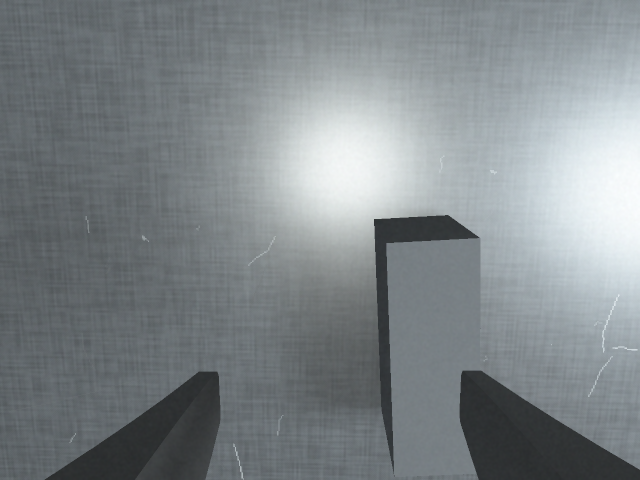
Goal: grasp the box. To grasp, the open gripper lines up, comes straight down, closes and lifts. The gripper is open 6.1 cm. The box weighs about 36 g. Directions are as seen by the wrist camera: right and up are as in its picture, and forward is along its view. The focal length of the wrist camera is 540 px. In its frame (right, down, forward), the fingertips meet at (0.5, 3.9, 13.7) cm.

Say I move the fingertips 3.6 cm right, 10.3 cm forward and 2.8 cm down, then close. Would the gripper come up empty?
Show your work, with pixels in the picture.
Open fingertips: (344, 391) and (482, 391)
Their height above the table: 0.9 cm
Way in: clear.
The fingers overlap it by 4.1 cm from their tips.
Width at the pads: 3.1 cm
Once gripped, the pads press on it head-on.
Weight: about 36 g
Center of mass: (423, 337), 3.2 cm horizontally from the middle of where it's gripped
The pads can hold that.
Answer: No
